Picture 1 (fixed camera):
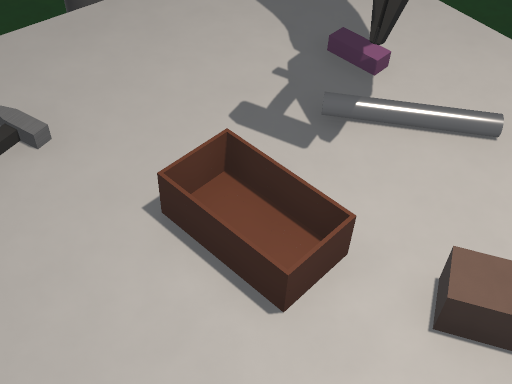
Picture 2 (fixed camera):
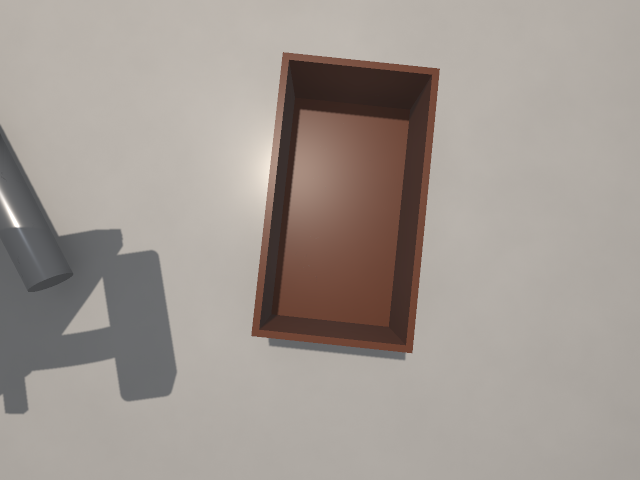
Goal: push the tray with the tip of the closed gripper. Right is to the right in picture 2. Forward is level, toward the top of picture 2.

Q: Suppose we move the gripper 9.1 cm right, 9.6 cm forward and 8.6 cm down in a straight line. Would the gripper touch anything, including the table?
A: No
